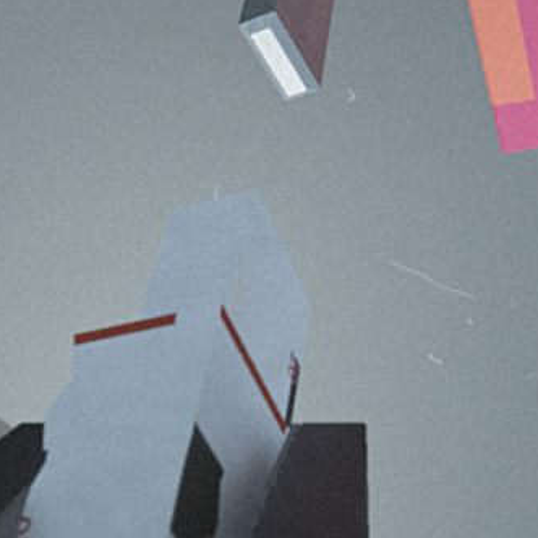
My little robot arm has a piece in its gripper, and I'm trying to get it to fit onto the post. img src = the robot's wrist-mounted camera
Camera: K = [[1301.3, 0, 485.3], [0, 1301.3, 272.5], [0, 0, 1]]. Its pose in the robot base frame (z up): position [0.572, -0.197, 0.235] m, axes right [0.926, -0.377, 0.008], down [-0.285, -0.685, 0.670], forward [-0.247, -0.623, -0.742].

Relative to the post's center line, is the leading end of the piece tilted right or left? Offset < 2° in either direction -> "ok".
ok
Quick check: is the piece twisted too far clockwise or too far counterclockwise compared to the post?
clockwise
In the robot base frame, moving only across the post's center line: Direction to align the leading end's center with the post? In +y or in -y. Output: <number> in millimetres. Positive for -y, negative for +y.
-7
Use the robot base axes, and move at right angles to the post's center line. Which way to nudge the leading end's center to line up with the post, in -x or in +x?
+x
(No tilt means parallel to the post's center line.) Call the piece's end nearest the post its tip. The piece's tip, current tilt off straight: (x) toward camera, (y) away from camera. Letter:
y
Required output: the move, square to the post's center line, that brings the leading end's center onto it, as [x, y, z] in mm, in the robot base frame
[5.0, 7.0, 0.0]
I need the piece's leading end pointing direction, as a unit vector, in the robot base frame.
[-0.01, -0.05, -1.00]
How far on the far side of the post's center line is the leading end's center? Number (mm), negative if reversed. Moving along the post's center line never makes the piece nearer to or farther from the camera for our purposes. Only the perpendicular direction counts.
9
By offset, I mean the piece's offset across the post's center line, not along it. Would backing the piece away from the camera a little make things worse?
Yes
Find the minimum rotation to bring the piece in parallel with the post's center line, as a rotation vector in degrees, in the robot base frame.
[3, -1, 0]
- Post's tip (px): [279, 63]
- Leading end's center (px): [243, 258]
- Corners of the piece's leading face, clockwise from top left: [169, 208], [257, 187], [312, 305], [230, 322]
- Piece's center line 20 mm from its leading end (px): [212, 390]
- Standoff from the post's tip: 25 mm
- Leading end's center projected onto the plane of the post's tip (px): [269, 122]
